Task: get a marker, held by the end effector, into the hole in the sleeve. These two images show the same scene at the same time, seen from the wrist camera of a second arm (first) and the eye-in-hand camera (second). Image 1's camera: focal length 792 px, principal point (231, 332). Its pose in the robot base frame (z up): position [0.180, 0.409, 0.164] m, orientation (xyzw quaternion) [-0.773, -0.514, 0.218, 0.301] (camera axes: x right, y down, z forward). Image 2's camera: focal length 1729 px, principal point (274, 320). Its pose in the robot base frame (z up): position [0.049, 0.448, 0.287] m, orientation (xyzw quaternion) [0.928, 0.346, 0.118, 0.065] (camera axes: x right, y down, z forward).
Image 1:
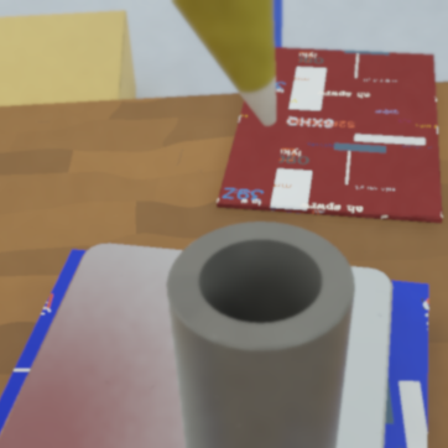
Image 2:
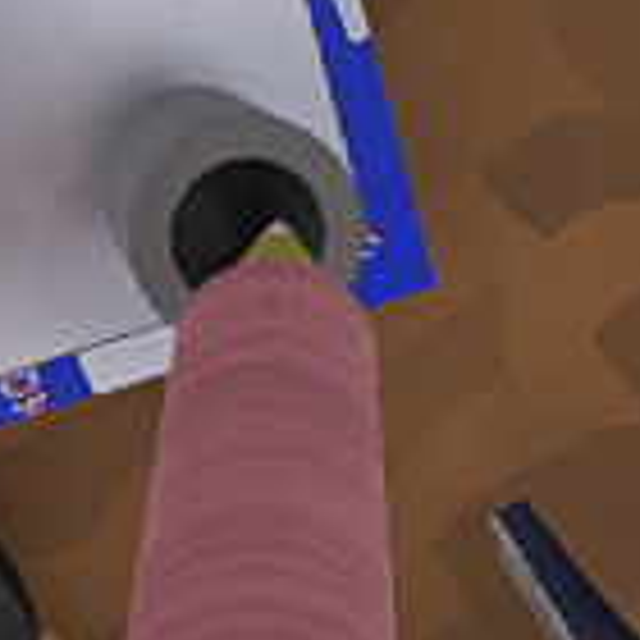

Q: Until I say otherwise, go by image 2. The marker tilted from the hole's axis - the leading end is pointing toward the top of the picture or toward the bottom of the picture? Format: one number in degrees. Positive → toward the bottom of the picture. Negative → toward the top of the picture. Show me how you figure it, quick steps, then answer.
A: Leading end at (279, 229)
50 mm back along its center line: (268, 464)
If it were straight, that would be at (389, 324)
The difference has a component of 142.4 px toward the bottom of the picture
At about 11.98 px/mm, that's 142.4 / 11.98 = 11.9 mm
Its back end leans asin(11.9 / 50) = 14° that way, so its leading end points toward the top of the picture
So: -14
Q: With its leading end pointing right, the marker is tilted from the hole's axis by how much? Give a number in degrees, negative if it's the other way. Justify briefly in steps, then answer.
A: Leading end at (279, 229)
50 mm back along its center line: (268, 464)
If it were straight, that would be at (389, 324)
The difference has a component of 114.1 px left
At about 12.1 px/mm, that's 114.1 / 12.1 = 9.4 mm
Its back end leans asin(9.4 / 50) = 11° that way, so its leading end points right
So: +11
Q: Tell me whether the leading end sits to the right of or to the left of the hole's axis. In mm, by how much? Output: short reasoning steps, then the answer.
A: Leading end at (279, 229), hole at (248, 236)
Gap along the axis ≈ 25.2 mm
Pushed straight in, it lands at (242, 198)
Its miss has a component of 5.9 px left
Scale that way ≈ 8.07 px/mm
Offset = 5.9 / 8.07 = 0.7 mm
So: 0.7 mm left
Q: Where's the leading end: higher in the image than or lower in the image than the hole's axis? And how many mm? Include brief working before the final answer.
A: Leading end at (279, 229), hole at (248, 236)
Gap along the axis ≈ 25.2 mm
Pushed straight in, it lands at (242, 198)
Its miss has a component of 37.8 px toward the top of the picture
Scale that way ≈ 8.1 px/mm
Offset = 37.8 / 8.1 = 4.7 mm
So: 4.7 mm higher
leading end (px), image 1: (269, 121)
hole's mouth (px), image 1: (260, 279)
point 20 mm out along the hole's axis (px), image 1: (260, 172)
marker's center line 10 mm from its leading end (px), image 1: (248, 61)
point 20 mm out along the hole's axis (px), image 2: (277, 264)
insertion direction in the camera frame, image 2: [-0.17, -0.20, 0.96]
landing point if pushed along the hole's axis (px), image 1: (268, 259)
